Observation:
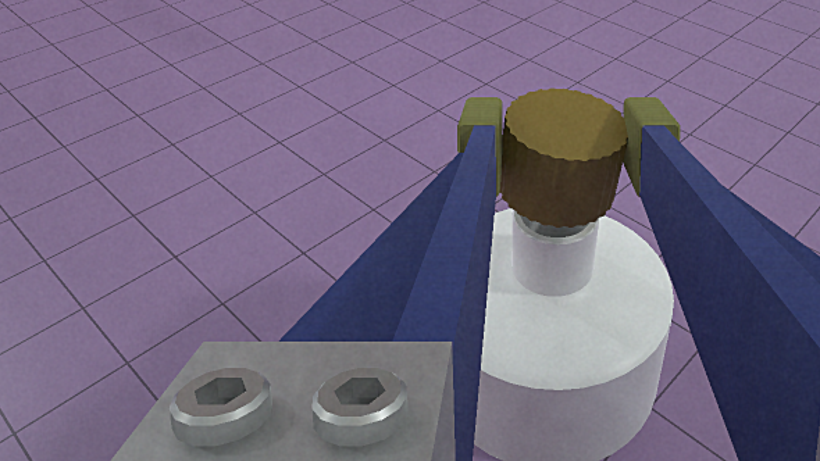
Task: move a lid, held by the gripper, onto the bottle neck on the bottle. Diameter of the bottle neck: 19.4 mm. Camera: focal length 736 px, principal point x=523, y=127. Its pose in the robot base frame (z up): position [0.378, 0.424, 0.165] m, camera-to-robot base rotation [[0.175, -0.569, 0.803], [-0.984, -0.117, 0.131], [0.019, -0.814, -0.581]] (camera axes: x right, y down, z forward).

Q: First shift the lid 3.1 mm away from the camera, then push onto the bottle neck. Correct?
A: No. Tilt the lid's top 5.1° left, pivoting on its lower end. Then make that move, and slide it straight on.
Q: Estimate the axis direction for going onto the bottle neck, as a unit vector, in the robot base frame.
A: [0.00, 0.00, -1.00]
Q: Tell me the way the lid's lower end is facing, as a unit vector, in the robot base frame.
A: [-0.02, 0.09, -1.00]
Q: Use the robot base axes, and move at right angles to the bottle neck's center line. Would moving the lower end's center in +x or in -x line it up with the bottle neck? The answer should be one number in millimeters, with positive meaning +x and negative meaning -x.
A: 3.1
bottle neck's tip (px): x=555, y=212
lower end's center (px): x=556, y=187
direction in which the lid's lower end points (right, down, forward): [-0.11, 0.81, 0.57]
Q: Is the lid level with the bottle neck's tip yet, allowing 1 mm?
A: no
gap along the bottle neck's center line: 10.0 mm
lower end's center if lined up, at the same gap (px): x=557, y=177
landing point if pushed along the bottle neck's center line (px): x=554, y=222
